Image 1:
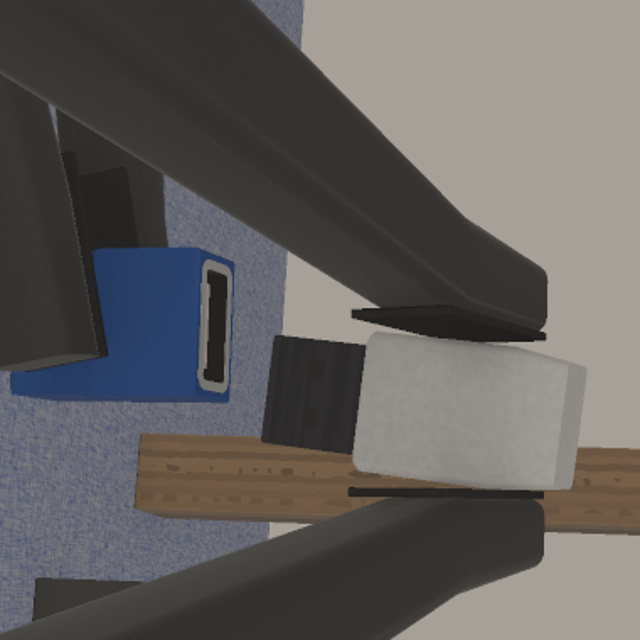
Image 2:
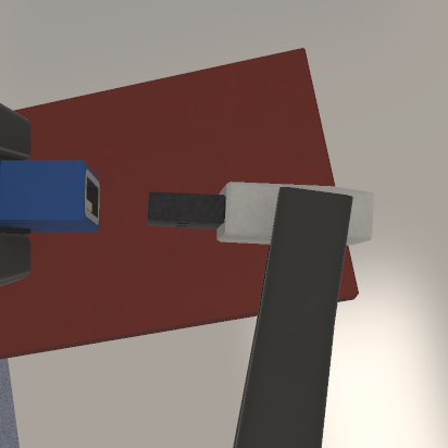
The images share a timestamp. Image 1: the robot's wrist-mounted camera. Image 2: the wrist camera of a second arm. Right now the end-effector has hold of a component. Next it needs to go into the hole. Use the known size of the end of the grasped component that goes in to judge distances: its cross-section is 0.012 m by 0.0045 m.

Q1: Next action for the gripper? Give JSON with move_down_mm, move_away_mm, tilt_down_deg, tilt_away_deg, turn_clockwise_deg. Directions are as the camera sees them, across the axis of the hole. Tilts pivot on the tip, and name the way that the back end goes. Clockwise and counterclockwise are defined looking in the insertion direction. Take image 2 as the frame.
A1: {"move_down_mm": -1.8, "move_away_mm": -7.0, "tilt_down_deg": -2, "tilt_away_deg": -6, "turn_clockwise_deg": 1}

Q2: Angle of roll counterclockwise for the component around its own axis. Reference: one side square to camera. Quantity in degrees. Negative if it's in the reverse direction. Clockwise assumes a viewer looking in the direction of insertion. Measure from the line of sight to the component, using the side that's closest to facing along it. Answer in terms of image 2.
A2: -6.0

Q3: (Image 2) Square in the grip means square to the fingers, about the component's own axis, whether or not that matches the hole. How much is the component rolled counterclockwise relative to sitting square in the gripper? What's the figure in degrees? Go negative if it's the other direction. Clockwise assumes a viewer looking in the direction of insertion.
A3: 0.4

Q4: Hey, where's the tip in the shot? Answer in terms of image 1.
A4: [275, 389]

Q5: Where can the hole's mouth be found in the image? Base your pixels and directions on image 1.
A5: [215, 326]

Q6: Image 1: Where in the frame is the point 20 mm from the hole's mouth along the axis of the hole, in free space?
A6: [380, 326]

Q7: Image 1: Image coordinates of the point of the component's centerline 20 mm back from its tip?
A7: [442, 410]

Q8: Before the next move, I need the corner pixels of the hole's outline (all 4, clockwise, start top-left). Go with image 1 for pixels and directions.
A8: [206, 268], [227, 275], [223, 383], [202, 379]

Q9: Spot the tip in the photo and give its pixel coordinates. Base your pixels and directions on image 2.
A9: [147, 209]

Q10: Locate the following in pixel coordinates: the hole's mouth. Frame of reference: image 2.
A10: [92, 198]

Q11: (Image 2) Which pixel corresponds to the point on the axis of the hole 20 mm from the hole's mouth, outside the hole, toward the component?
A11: [220, 198]

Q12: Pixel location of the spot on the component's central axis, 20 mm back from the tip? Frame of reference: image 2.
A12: [271, 215]

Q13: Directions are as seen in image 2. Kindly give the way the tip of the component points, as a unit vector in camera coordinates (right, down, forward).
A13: [-0.99, -0.05, 0.09]

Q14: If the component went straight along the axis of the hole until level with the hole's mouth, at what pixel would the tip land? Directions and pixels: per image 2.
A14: [98, 209]

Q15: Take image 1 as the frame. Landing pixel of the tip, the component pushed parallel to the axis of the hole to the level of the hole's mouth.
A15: [209, 389]

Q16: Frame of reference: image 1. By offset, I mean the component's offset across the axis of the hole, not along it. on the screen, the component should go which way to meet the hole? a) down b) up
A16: b
